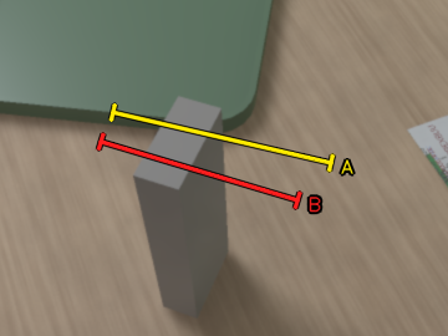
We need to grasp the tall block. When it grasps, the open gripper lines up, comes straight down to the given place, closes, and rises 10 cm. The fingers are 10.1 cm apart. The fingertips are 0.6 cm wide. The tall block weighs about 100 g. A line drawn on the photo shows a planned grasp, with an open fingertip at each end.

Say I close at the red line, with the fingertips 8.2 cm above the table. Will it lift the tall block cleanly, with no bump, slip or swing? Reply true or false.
true
